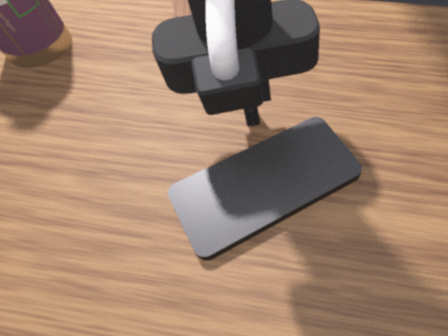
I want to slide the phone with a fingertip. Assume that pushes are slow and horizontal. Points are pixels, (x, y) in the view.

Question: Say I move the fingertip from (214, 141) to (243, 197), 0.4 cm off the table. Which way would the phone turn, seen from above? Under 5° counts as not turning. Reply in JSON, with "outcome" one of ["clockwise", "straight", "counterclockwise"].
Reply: {"outcome": "counterclockwise"}

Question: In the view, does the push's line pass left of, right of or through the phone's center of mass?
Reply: Left of it

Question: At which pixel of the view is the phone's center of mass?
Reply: (266, 182)

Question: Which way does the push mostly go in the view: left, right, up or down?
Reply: down
